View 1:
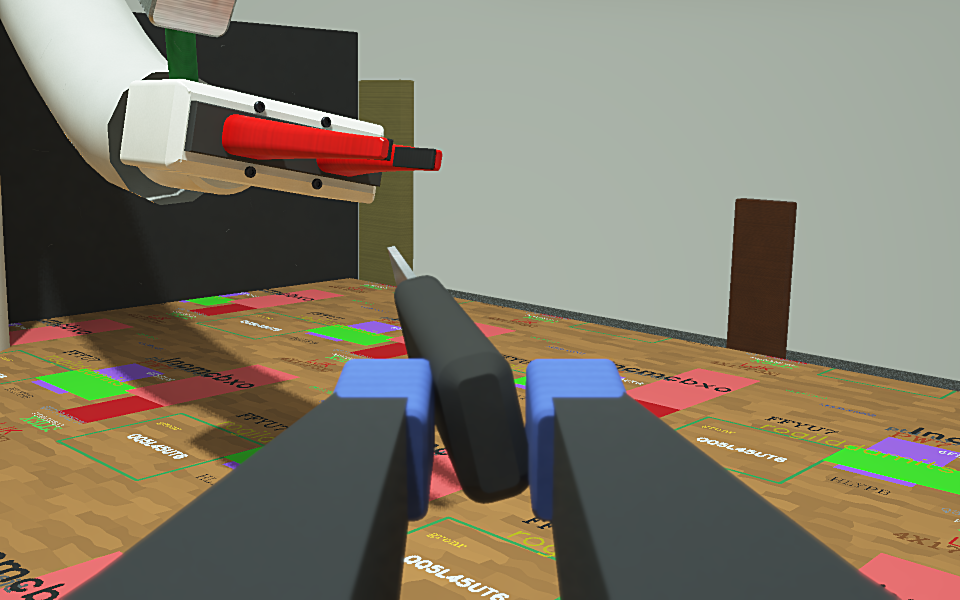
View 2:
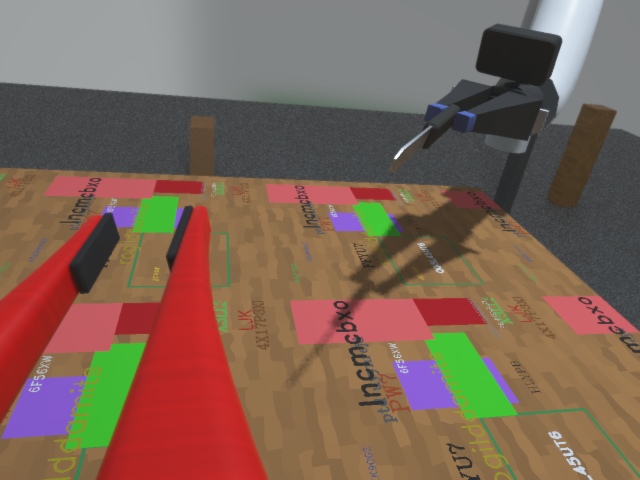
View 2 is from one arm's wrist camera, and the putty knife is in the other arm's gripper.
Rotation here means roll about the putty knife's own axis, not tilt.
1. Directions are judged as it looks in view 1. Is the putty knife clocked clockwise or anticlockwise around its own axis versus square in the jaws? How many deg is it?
Anticlockwise, 13 degrees
